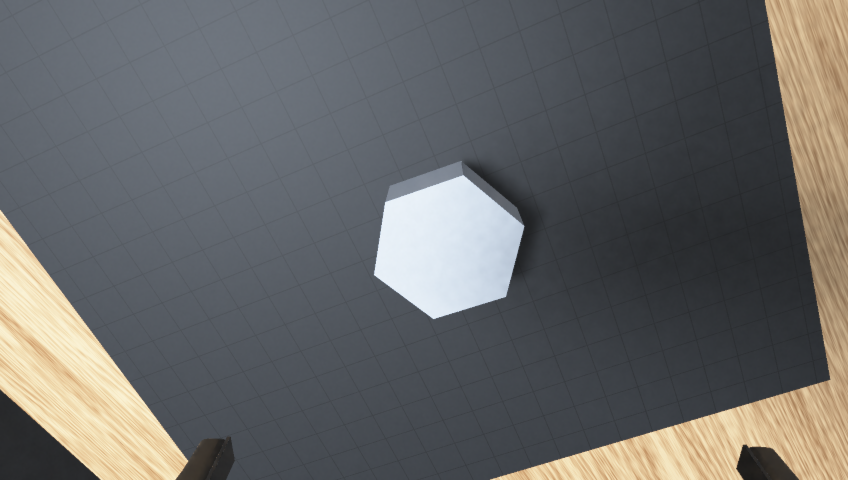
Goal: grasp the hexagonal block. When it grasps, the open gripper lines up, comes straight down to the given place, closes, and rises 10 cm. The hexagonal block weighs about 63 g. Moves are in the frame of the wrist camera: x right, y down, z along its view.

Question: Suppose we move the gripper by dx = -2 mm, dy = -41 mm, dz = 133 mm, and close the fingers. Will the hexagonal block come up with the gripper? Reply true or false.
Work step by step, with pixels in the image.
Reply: Open fingertips: [331, 245] and [564, 247]
Their height above the table: 13 mm
Way in: clear.
The fingers overlap it by 11 mm from their tips.
Width at the pads: 60 mm
Once gripped, the pads press on it about 10° from head-on.
Weight: about 63 g
Center of mass: [447, 240], 3 mm horizontally from the middle of where it's gripped
The pads can hold that.
Answer: true

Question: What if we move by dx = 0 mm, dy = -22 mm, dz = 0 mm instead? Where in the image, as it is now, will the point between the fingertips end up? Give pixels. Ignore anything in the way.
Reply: [483, 347]

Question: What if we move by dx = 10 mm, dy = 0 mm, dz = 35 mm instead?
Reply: [507, 402]
